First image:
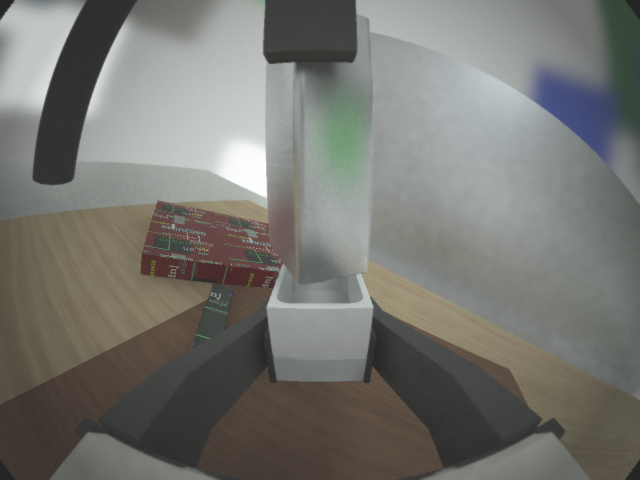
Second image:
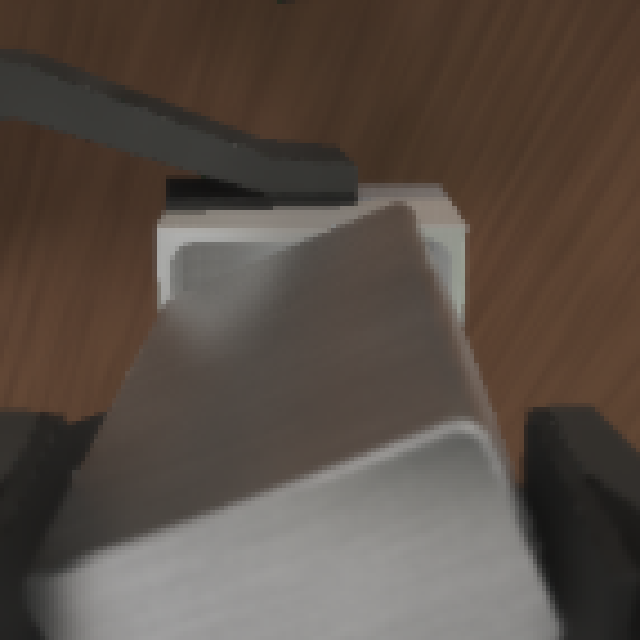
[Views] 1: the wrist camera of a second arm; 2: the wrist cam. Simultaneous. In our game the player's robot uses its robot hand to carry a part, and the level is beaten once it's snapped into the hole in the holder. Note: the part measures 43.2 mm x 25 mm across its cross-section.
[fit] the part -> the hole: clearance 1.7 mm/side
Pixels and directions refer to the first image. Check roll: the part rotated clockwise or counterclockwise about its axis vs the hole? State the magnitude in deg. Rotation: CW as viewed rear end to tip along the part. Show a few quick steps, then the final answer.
Across its tip, its midline runs from (282, 260) to (339, 251)
Matched to the hole, that would run from (281, 256) to (342, 255)
So it's rolled about 23° counterclockwise
Answer: 23° counterclockwise

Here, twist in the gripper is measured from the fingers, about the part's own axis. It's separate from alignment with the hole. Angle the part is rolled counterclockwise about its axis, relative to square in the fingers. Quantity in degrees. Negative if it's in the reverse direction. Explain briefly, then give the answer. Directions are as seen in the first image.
Across its tip, its midline runs from (282, 260) to (339, 251)
Square in the fingers, that would run from (281, 256) to (342, 255)
So it's rolled about 23° counterclockwise
Answer: 23

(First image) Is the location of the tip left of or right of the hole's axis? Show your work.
Tip at (312, 256), hole at (320, 273)
Gap along the axis ≈ 7.3 mm
Pushed straight in, it lands at (312, 273)
Its miss has a component of 7.8 px left
Scale that way ≈ 2.52 px/mm
Offset = 7.8 / 2.52 = 3.1 mm
Answer: Left

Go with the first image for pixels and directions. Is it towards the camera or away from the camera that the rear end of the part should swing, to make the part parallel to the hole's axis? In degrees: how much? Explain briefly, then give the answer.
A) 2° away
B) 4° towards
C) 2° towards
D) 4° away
If it were straight, the part would be seen about 70° from end-on
It's seen about 68° from end-on
Its rear end leans 70 - 68 = 2° towards the camera, so its tip points away from the camera
Answer: A
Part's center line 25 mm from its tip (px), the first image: (311, 191)
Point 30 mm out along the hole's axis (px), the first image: (320, 197)
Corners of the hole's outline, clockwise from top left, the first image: (291, 254), (348, 254), (365, 302), (274, 302)
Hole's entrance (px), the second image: (312, 323)
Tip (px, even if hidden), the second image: (312, 319)
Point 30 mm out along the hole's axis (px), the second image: (316, 391)
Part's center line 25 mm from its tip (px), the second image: (308, 376)
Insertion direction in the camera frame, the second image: [0.00, -0.19, 0.98]
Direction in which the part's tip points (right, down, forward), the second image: [0.03, -0.19, 0.98]
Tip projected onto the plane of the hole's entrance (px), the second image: (311, 305)

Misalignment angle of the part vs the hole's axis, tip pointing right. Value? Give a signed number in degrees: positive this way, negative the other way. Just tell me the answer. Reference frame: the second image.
2
